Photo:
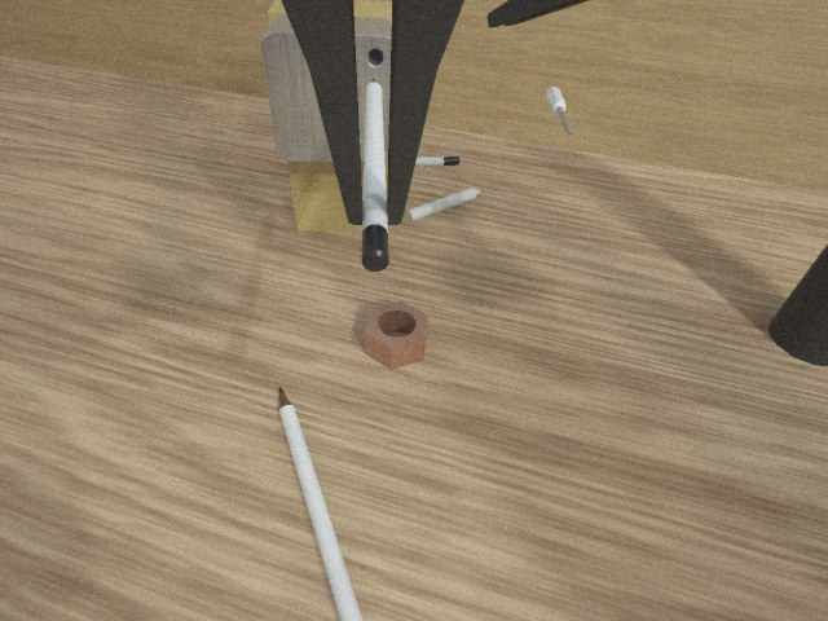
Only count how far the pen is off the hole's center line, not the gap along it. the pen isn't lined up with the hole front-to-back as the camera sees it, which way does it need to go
forward, toward the camera

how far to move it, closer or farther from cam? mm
closer, 2.5 mm

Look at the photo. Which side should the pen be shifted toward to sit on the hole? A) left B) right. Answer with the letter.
B

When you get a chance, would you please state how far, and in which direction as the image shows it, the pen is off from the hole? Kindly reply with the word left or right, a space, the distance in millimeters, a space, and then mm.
left 1.1 mm
